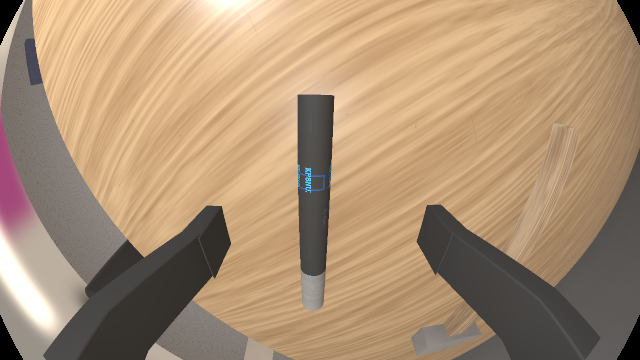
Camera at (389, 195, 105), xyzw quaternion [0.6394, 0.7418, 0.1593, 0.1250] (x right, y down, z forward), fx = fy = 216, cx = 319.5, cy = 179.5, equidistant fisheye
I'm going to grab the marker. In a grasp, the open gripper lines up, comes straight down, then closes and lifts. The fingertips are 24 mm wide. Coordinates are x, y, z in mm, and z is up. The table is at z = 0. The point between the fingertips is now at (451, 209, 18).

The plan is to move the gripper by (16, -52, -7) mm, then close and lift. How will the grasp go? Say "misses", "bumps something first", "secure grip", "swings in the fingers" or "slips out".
bumps something first
